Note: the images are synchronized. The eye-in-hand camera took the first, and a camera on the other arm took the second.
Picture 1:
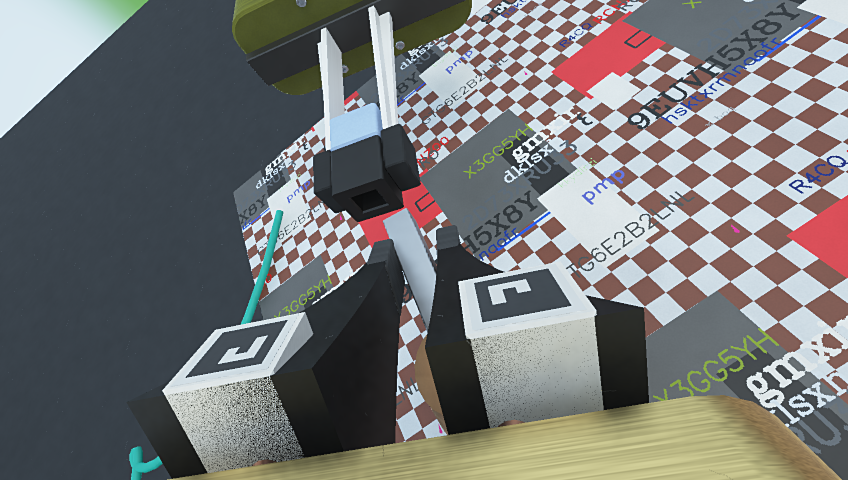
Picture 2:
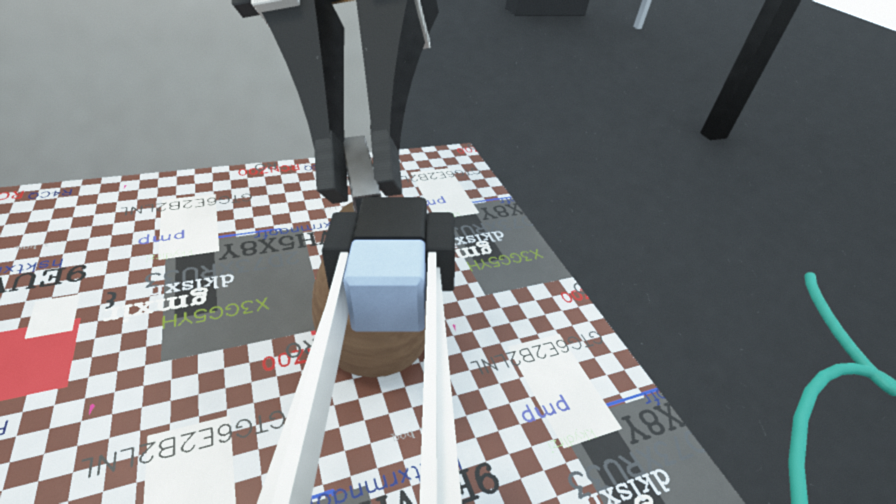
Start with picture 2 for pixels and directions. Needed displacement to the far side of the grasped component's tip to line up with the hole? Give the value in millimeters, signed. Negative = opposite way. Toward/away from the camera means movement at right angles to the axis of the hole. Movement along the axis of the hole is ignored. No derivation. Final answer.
-3.3
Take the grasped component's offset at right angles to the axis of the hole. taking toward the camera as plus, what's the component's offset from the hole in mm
-3.3 mm
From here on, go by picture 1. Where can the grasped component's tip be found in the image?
(399, 221)
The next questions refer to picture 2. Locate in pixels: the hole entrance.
(395, 223)
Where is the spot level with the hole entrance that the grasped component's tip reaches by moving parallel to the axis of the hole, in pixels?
(364, 226)
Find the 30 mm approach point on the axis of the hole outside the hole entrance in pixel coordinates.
(401, 178)
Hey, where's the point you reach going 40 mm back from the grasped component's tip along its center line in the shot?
(355, 153)
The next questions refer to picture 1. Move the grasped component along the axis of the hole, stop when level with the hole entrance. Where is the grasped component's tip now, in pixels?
(396, 194)
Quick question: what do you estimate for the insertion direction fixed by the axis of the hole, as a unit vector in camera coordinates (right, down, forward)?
[-0.13, -0.86, 0.49]
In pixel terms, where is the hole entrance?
(369, 201)
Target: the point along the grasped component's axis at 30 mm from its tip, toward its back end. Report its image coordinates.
(429, 289)
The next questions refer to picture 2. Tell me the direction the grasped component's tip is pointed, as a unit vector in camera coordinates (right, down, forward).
[0.24, 0.61, -0.76]
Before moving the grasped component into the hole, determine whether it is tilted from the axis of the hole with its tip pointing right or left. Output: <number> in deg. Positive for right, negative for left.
13.7
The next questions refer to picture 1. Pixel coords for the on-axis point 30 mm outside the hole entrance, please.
(375, 272)
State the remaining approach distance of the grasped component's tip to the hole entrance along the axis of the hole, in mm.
11.9 mm
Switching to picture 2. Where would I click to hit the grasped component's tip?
(368, 206)
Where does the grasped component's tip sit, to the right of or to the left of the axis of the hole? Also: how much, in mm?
left, 10.2 mm
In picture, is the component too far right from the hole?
No
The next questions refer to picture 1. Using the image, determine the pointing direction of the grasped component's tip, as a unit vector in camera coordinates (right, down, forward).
[-0.34, -0.77, 0.54]
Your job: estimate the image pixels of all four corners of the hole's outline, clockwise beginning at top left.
(350, 198), (375, 190), (387, 204), (363, 212)
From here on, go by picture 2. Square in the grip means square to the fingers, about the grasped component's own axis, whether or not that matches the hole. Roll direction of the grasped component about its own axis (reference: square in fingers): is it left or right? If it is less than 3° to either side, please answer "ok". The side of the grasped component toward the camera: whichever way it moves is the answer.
right
